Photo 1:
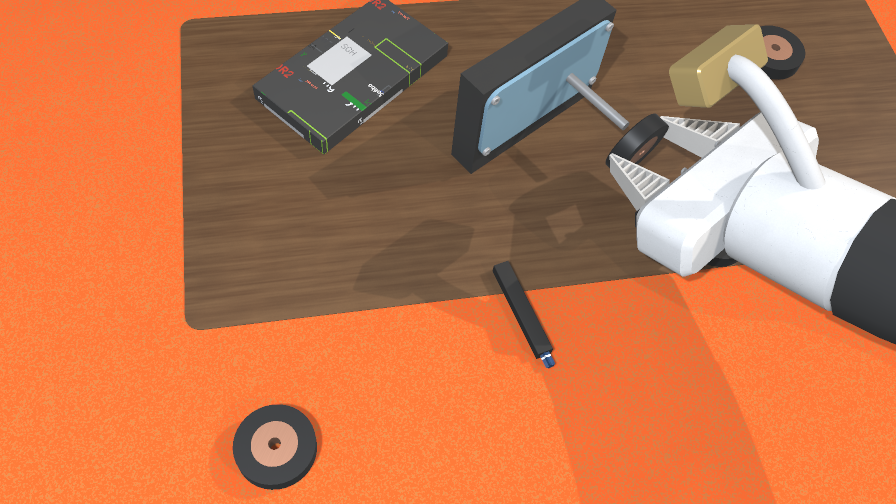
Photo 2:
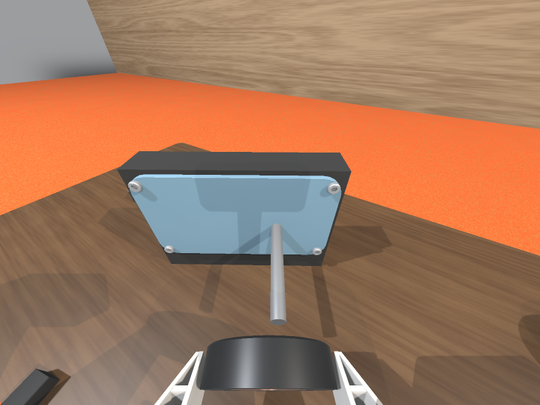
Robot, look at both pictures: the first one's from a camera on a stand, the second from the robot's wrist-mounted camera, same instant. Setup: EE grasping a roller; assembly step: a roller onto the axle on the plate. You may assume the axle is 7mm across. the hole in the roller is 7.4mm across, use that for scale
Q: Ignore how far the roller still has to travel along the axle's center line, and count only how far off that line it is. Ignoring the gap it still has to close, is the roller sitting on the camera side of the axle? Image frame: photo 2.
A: No
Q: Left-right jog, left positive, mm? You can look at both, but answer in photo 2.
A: -4.1 mm
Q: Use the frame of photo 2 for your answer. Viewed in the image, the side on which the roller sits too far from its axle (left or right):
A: Left
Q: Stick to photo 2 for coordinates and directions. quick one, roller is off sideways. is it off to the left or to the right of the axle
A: to the left
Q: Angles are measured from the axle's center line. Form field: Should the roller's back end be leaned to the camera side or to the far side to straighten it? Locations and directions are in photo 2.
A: The back end should be leaned 5° to the camera side.
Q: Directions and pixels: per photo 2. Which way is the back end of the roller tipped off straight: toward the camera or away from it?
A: The back end is tipped away from the camera.
